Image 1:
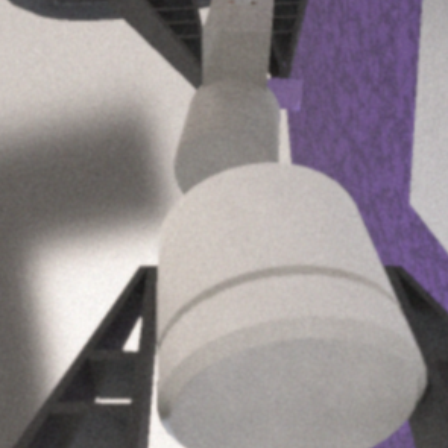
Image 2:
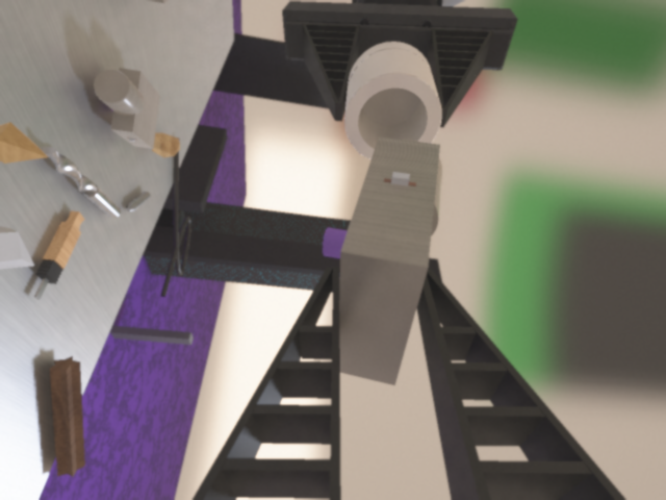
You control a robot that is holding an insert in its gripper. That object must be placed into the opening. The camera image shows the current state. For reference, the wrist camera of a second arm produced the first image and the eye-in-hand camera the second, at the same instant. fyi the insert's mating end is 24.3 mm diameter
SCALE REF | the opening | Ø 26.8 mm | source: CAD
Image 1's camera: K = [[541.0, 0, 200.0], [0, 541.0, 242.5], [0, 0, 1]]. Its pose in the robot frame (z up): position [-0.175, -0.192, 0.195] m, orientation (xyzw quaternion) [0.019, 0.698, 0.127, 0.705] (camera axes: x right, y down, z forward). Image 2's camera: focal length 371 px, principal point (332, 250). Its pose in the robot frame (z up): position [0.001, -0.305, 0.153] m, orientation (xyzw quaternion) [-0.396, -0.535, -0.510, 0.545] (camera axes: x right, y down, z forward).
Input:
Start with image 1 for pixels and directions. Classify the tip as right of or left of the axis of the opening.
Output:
Left
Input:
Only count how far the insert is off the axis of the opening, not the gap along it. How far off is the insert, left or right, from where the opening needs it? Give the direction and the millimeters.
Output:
4 mm left
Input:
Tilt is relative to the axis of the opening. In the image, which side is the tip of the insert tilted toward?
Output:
Left
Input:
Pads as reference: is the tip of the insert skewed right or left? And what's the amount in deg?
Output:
14° left
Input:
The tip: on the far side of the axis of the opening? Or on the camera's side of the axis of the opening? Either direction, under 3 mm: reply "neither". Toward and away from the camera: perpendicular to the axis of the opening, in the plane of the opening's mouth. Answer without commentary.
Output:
neither
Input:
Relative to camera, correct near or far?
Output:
Near
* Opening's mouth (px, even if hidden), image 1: (258, 246)
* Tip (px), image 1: (224, 175)
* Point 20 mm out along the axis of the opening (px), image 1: (246, 183)
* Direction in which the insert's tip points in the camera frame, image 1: [-0.12, 0.67, -0.73]
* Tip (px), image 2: (406, 169)
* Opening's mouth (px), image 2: (392, 122)
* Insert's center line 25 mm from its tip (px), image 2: (396, 216)
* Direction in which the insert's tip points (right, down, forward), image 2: [0.25, -0.70, 0.67]
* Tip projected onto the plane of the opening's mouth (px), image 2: (401, 129)
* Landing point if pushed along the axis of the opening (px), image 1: (237, 259)
